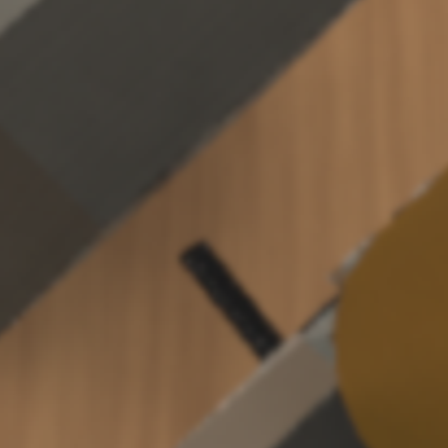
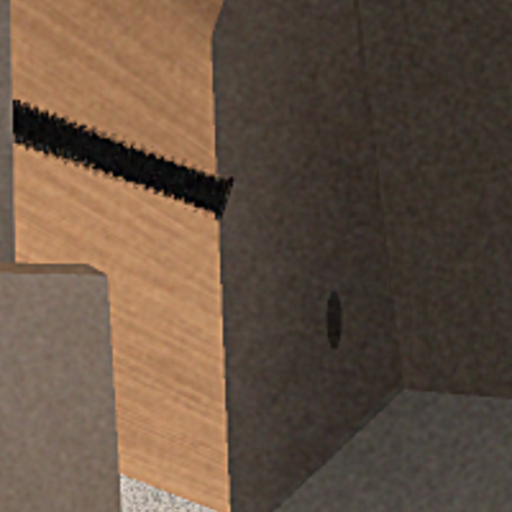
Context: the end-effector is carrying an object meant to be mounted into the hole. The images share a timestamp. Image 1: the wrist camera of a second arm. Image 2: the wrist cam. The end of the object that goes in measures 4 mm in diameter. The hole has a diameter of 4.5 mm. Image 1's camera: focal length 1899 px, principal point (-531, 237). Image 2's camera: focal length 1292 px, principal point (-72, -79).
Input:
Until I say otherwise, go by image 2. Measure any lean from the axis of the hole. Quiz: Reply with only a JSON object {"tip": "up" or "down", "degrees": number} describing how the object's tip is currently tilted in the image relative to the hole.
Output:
{"tip": "down", "degrees": 16}

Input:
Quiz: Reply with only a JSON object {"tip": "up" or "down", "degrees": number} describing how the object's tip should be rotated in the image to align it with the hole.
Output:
{"tip": "up", "degrees": 16}

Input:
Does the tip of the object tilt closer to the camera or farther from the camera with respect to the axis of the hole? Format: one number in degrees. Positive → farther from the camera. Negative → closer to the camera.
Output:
-8

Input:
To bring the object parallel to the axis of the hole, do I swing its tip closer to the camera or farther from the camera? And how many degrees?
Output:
8° farther

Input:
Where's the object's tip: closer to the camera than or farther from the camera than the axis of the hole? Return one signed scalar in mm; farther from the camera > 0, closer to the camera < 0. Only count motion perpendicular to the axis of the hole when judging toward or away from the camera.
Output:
4

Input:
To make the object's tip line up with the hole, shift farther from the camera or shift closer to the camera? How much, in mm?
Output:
4 mm closer

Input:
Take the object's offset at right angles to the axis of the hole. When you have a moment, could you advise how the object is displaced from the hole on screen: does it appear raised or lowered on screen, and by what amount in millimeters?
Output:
Raised, 9 mm

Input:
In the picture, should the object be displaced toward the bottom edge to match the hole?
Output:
Yes
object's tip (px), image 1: (192, 250)
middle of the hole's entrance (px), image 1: (167, 173)
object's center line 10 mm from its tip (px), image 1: (246, 318)
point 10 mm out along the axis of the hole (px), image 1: (236, 240)
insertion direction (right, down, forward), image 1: [-0.66, -0.72, 0.24]
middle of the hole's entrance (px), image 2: (334, 319)
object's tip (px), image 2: (227, 199)
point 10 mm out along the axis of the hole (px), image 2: (203, 308)
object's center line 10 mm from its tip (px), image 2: (110, 156)
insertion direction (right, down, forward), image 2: [1.00, 0.07, -0.06]
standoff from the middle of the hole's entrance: 8 mm
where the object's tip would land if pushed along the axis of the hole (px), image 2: (323, 207)
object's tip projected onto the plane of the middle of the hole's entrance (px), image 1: (140, 200)

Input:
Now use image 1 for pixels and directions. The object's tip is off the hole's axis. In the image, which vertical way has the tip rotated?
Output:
Up
